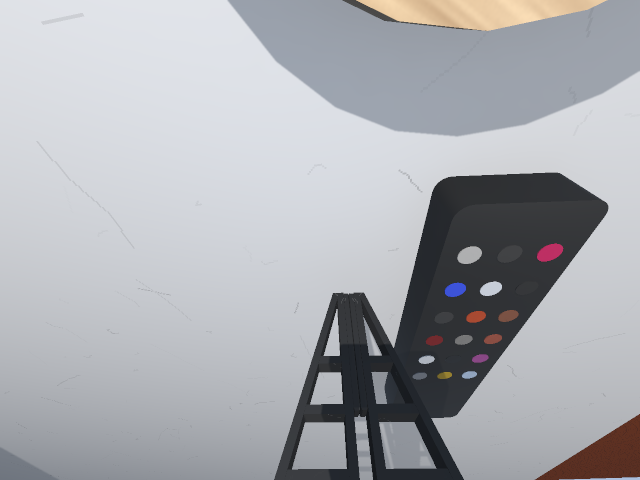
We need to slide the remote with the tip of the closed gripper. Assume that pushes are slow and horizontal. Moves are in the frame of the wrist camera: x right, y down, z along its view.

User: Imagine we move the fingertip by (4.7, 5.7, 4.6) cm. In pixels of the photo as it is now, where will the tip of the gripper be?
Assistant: (422, 379)

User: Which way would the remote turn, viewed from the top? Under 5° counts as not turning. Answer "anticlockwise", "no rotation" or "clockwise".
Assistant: anticlockwise

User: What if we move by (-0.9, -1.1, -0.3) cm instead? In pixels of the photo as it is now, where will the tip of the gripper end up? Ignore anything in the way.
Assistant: (326, 270)
